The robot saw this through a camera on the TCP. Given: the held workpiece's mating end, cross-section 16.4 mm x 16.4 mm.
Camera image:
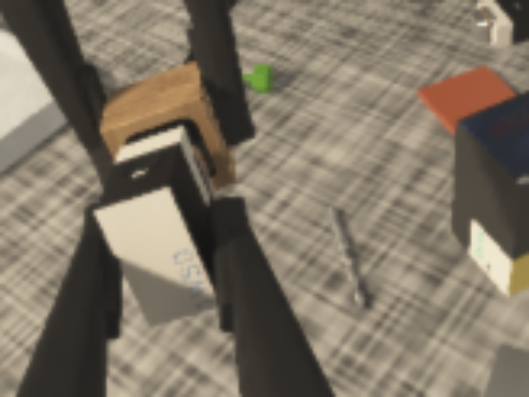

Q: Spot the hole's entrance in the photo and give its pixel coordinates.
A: [170, 158]

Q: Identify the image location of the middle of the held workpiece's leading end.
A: [177, 177]

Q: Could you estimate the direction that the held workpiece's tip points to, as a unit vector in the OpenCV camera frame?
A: [0.01, -0.35, 0.93]

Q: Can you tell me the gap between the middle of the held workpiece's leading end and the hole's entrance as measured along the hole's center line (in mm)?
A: 3

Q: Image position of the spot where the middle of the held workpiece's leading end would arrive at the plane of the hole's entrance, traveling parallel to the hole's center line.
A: [177, 171]

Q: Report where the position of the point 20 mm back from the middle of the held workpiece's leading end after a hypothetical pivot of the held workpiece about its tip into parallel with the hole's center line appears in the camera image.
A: [177, 224]

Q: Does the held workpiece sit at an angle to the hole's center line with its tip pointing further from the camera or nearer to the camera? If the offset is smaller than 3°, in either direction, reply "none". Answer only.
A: further

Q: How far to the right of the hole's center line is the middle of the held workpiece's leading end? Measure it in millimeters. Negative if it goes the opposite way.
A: +2

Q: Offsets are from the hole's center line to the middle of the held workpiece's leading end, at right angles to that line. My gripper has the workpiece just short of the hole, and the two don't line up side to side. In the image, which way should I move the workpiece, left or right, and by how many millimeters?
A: Left, 2 mm

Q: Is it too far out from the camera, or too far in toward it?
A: Too far out from the camera, 3 mm.

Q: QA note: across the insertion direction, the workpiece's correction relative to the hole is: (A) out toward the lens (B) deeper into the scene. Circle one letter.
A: A

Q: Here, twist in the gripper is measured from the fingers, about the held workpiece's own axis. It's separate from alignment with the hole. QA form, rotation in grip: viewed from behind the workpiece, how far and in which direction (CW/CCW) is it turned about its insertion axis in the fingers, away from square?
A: 20.0° CCW

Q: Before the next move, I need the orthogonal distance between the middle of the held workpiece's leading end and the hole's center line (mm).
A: 4
